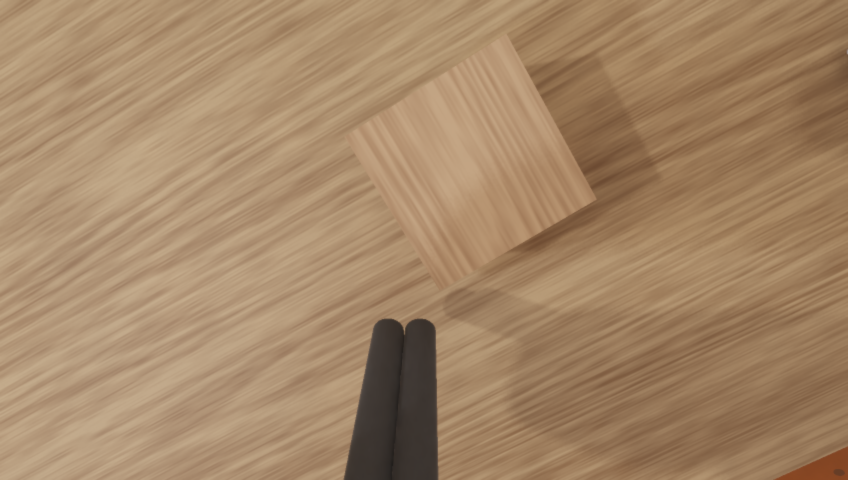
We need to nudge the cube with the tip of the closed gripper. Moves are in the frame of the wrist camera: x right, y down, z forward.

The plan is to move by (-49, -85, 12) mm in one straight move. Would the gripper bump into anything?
No
